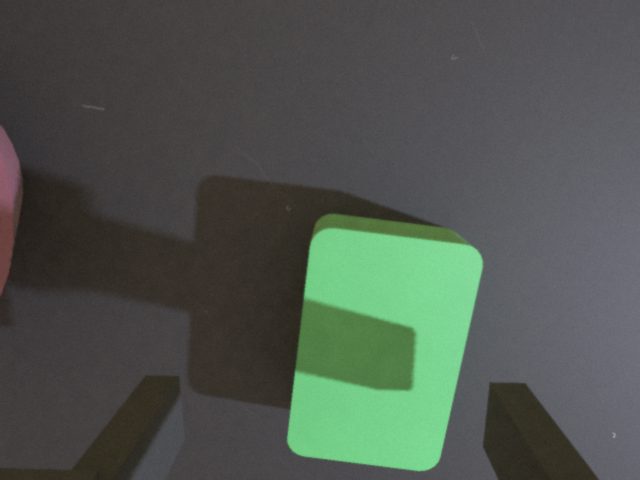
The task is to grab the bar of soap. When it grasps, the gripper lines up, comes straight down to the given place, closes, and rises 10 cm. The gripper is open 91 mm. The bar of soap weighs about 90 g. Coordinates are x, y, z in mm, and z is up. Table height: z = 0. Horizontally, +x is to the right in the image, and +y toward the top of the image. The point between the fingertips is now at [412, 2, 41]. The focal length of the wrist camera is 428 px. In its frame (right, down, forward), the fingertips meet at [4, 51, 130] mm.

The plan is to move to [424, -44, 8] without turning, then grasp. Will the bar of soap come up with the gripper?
No.

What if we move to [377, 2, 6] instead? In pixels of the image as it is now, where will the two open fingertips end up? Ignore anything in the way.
[126, 347] and [361, 352]

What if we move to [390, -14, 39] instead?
[121, 445] and [405, 452]

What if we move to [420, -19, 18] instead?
[230, 417] and [478, 423]
